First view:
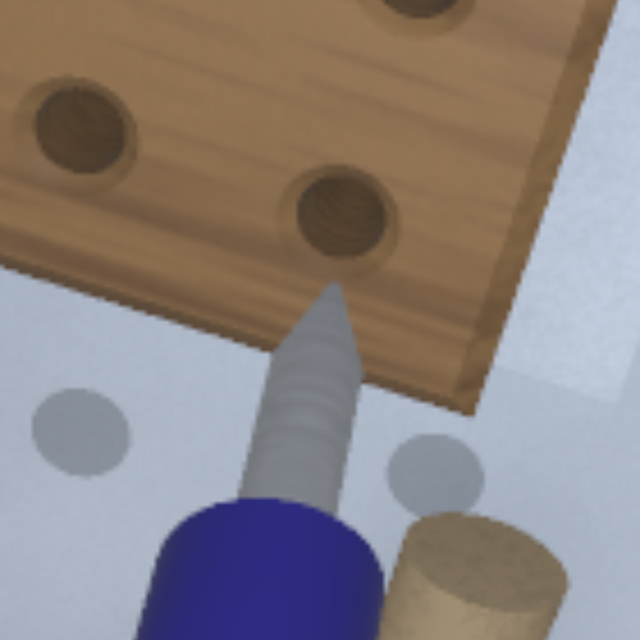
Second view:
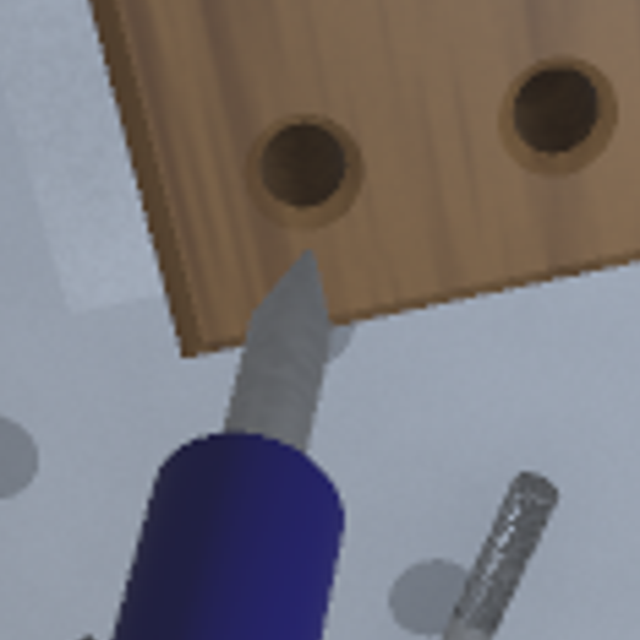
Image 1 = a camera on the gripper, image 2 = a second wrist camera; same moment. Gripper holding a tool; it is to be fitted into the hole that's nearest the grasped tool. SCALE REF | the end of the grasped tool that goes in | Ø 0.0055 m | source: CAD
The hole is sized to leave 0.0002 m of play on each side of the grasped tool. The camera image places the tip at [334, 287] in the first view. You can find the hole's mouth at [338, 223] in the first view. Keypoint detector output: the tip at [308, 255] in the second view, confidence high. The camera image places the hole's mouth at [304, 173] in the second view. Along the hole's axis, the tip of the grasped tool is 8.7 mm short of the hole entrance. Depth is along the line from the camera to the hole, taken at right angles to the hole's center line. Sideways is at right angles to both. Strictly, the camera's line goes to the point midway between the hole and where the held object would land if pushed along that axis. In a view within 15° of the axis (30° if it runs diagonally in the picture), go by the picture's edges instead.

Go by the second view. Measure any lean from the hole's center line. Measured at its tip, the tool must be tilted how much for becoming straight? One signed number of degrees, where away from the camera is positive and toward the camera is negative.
+8°

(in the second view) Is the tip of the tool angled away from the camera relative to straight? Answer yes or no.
no

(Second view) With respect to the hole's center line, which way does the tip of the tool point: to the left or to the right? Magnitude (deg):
13° right

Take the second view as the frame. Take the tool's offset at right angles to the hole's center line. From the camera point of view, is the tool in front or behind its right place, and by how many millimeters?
Behind, 1.6 mm

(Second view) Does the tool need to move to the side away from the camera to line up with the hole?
No
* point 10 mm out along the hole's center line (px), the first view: [308, 280]
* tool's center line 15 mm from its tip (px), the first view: [299, 446]
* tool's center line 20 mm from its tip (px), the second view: [262, 450]
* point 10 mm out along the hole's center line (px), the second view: [312, 241]
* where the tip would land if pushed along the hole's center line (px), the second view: [301, 196]
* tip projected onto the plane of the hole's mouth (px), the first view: [358, 237]
